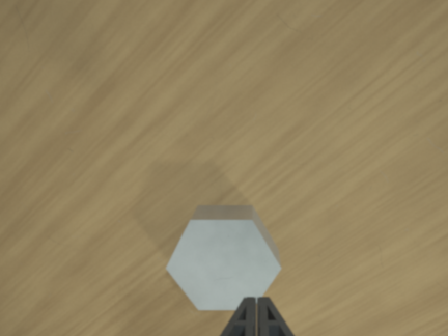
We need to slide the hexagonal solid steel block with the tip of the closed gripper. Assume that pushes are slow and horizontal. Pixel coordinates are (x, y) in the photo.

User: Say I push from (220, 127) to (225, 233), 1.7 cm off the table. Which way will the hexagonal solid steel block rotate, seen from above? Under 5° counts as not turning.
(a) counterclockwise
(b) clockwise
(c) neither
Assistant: c
